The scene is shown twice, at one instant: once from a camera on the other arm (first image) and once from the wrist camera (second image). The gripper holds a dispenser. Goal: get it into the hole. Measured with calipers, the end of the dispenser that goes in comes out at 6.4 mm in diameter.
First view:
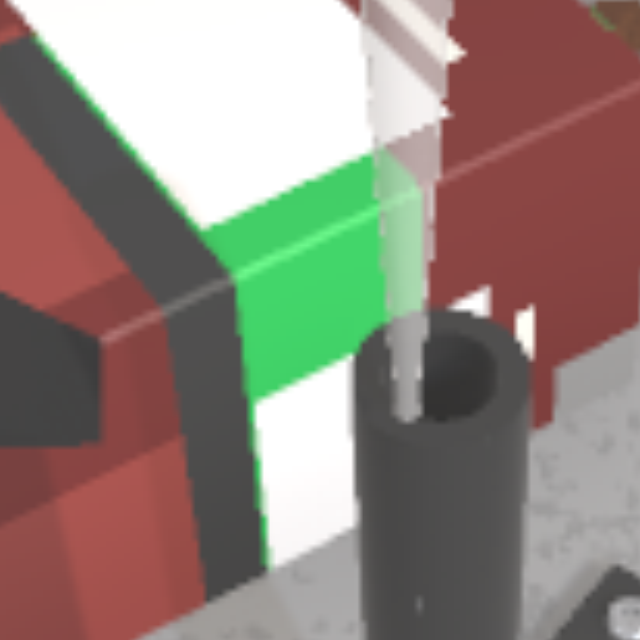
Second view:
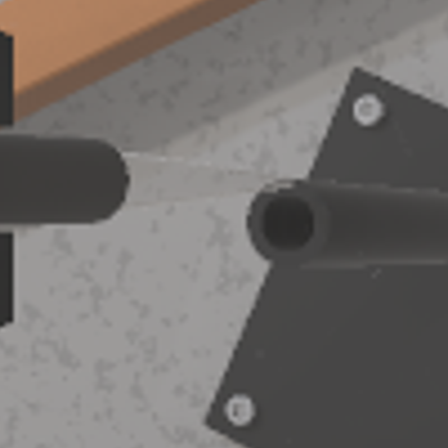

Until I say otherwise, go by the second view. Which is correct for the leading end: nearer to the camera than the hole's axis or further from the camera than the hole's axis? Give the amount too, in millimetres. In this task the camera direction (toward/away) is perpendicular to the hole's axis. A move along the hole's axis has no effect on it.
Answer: 1 mm nearer
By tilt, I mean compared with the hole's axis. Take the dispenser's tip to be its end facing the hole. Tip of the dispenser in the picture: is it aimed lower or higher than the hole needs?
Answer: higher
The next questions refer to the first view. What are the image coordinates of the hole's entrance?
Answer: [441, 375]
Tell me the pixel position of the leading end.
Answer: [407, 412]
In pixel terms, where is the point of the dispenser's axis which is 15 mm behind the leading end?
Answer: [406, 220]
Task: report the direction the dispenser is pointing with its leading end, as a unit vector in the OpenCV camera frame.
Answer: [0.01, 0.61, 0.80]
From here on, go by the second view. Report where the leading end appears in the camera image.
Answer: [289, 182]
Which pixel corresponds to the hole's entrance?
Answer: [287, 223]
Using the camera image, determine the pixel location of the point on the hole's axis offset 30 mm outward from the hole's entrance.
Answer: [186, 220]
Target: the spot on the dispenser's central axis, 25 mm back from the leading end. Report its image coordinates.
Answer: [204, 181]
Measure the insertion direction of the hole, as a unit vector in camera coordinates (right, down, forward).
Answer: [0.37, 0.03, 0.93]
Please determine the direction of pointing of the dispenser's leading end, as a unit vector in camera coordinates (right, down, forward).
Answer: [0.38, 0.00, 0.93]
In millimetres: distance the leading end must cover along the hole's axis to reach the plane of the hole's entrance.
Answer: 2 mm
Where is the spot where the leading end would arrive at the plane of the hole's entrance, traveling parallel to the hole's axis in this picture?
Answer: [295, 182]
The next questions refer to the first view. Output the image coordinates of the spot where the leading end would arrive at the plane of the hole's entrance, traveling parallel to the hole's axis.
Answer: [407, 436]
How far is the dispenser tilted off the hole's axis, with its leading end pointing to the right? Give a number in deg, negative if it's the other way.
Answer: -1
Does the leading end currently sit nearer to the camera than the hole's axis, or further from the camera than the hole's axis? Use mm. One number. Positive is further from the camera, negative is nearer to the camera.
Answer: -5
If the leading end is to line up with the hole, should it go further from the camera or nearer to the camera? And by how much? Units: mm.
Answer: 5 mm further
